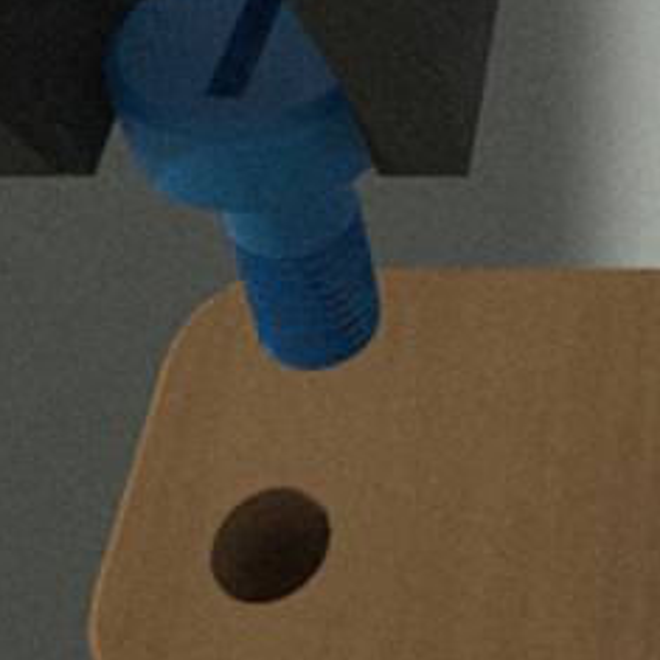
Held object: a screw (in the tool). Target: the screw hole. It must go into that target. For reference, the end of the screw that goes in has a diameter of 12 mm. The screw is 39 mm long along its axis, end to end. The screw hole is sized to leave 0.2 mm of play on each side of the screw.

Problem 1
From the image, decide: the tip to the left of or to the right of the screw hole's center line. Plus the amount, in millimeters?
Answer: right, 7.7 mm
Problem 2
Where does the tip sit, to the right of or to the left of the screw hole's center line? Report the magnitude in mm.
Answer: right, 7.7 mm
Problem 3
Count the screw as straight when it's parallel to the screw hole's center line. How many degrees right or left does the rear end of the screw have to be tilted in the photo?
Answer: 4° left.
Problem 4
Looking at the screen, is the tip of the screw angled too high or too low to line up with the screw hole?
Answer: Too low
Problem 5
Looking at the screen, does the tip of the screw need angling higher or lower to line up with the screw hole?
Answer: Higher
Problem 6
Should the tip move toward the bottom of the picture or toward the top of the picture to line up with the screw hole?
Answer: down
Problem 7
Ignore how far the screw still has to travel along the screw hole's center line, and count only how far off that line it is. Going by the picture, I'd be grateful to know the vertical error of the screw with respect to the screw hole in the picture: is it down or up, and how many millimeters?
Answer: Up, 14.5 mm
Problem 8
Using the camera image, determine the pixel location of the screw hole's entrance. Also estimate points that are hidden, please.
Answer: (271, 543)
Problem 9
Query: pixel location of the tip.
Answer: (321, 324)
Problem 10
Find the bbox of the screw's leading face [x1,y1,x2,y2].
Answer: [261, 278, 380, 372]
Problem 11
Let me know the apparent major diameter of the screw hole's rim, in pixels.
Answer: 132 px
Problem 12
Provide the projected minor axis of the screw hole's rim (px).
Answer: 104 px
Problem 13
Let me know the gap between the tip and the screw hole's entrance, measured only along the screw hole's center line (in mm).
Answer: 21.0 mm
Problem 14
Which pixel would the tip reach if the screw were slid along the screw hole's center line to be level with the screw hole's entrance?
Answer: (370, 413)
